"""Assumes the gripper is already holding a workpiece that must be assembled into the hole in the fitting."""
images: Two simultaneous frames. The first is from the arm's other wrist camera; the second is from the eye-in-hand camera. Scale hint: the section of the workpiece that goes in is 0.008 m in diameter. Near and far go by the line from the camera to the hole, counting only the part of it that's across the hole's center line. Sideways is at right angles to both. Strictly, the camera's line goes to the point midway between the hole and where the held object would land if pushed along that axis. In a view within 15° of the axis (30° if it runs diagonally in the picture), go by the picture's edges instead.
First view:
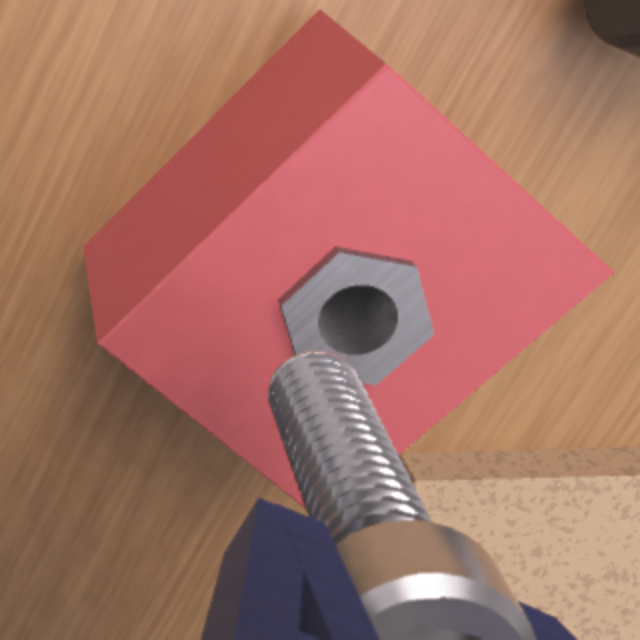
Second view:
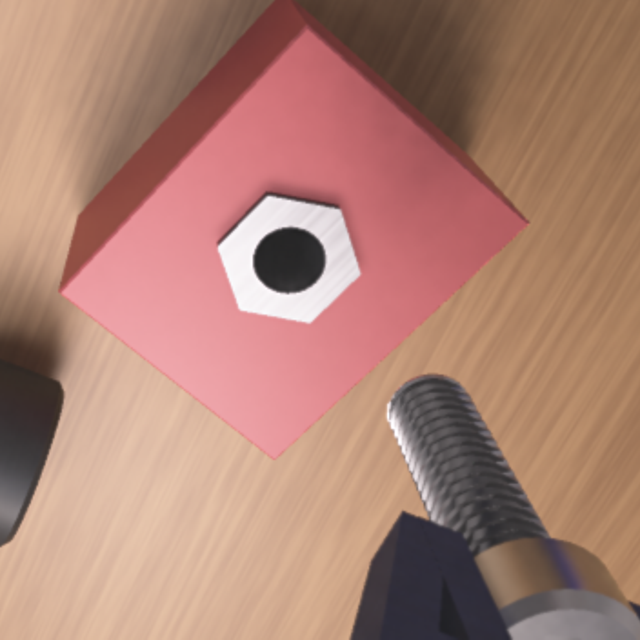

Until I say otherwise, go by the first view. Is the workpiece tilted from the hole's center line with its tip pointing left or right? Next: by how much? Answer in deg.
right, 1 deg
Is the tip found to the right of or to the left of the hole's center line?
left
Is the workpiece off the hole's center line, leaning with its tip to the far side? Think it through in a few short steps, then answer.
If it were straight, the workpiece would be seen about 37° from end-on
It's seen about 35° from end-on
Its rear end leans 37 - 35 = 2° to the near side, so its tip points to the far side
Answer: yes
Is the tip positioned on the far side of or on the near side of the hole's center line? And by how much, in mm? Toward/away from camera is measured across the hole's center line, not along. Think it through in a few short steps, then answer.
The first view: tip at (313, 390), hole at (358, 320)
The second view: tip at (428, 408), hole at (289, 260)
Let g be the gap along the axis, d the offset away from the first view's camera, and s the offset to the right in the first view
s ≈ -6.8 mm
In the first view it looks 3.3 mm out along the axis: 0.57 g + 0.82 d + 0.04 s = 3.3
In the second view it looks 16.2 mm out along the axis: 0.44 g - 0.87 d + 0.22 s = 16.2
Solving: g = 20.6 mm, d = -9.9 mm
Answer: near side, 9.9 mm
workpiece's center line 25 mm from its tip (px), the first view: (409, 617)
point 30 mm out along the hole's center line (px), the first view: (480, 520)
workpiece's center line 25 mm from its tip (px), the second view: (534, 624)
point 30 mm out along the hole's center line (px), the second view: (330, 415)
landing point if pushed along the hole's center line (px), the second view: (382, 303)
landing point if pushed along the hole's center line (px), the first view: (257, 274)
